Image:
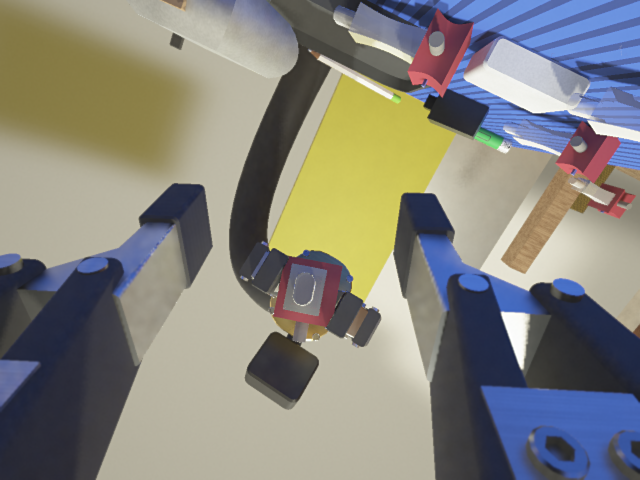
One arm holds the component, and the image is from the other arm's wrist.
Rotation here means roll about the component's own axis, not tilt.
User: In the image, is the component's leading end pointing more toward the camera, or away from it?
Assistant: Toward

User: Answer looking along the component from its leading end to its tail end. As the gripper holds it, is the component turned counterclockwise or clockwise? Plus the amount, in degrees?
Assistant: Counterclockwise, 20°

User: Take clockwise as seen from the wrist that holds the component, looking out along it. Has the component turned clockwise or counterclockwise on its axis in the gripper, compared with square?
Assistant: Clockwise
